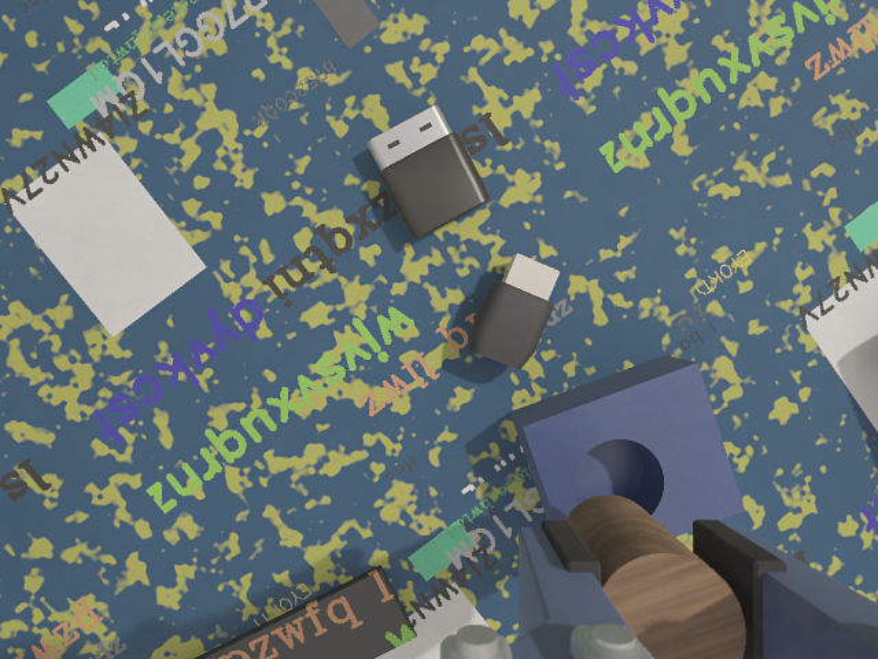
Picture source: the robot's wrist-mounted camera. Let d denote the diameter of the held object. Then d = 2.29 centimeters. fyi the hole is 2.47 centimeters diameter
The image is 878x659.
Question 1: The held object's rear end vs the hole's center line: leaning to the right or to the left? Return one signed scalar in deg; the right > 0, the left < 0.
-9

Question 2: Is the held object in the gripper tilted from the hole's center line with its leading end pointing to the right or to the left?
Right
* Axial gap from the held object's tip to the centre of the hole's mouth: 18.1 mm
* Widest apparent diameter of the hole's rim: 93 px
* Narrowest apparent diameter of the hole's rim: 88 px
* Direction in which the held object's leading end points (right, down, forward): [0.10, 0.08, 0.99]
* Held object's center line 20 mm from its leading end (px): x=629, y=572
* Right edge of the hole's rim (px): x=664, y=484
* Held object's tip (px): x=609, y=544

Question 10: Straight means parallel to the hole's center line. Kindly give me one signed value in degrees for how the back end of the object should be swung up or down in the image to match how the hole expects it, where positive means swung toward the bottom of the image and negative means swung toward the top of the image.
+8°
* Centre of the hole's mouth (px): x=619, y=484
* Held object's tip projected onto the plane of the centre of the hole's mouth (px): x=585, y=515
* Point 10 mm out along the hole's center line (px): x=633, y=498

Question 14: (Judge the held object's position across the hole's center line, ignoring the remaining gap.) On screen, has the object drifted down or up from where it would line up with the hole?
Down

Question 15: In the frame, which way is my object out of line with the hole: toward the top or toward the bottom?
bottom
